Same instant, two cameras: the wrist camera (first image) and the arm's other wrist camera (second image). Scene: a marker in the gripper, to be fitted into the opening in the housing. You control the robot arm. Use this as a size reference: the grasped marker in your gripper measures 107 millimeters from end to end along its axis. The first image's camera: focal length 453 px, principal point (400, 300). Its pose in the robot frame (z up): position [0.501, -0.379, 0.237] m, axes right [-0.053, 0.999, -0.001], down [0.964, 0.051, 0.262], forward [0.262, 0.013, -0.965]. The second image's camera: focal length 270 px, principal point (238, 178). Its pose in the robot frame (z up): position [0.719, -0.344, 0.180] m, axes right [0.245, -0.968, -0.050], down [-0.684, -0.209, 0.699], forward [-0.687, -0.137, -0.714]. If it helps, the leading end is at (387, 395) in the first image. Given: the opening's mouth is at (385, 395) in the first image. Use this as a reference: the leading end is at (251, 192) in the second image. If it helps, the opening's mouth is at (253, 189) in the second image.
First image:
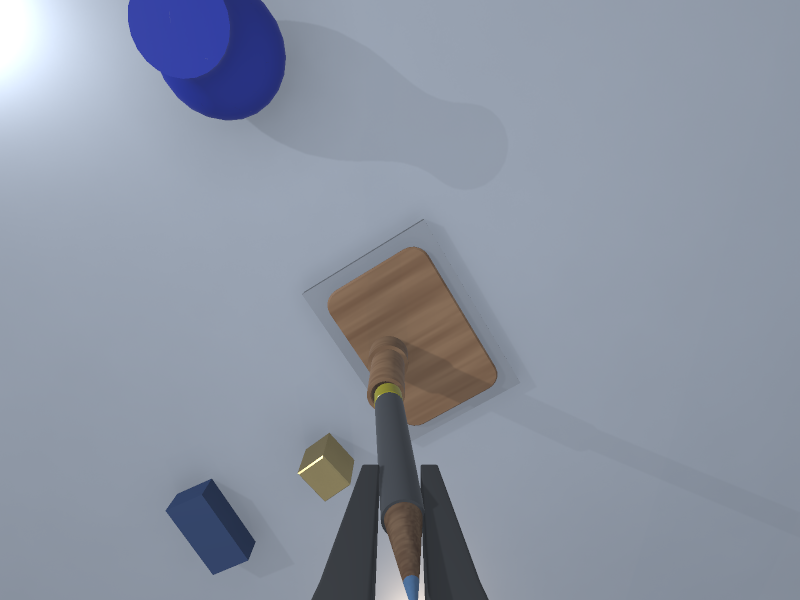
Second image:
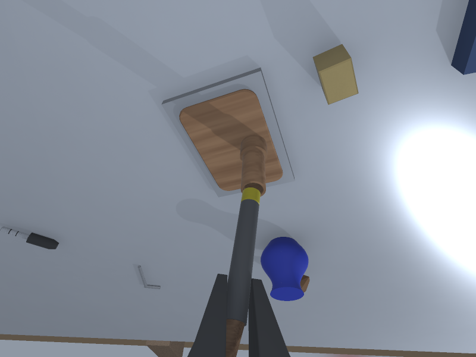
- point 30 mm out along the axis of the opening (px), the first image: (383, 432)
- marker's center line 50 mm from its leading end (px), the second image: (241, 263)
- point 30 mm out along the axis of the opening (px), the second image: (252, 227)
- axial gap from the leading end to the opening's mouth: 1.6 mm
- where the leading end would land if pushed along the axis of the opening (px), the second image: (251, 190)
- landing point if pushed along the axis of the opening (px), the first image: (388, 393)

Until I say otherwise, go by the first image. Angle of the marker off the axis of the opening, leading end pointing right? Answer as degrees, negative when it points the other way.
-4

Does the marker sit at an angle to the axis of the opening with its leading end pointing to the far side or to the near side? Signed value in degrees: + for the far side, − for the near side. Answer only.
4

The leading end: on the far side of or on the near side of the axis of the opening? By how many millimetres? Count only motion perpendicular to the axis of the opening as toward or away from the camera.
near side, 1.0 mm

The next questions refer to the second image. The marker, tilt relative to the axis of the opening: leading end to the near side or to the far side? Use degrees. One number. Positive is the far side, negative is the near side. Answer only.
-2

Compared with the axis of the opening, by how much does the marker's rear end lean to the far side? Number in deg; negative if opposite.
2

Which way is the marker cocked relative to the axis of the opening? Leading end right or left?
right

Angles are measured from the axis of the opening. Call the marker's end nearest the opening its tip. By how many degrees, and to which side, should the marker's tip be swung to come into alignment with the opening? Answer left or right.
5 degrees, left
